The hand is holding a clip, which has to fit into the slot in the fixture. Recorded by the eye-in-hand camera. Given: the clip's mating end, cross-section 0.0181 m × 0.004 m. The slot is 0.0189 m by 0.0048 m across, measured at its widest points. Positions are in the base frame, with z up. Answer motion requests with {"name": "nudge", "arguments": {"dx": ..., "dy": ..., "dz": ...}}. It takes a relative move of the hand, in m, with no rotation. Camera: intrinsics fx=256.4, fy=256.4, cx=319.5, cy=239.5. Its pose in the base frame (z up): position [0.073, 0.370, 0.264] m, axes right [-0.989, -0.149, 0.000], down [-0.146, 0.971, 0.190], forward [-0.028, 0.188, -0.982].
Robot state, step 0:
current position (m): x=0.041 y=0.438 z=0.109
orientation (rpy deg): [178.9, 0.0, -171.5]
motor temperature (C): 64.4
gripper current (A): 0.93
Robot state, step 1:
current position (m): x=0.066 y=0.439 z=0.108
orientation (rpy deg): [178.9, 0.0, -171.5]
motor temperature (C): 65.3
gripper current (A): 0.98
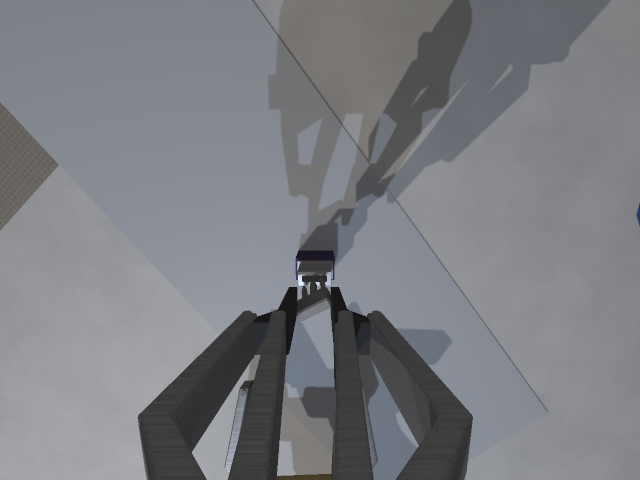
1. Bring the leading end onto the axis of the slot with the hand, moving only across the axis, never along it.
{"name": "nudge", "arguments": {"dx": 0.000, "dy": -0.003, "dz": 0.000}}
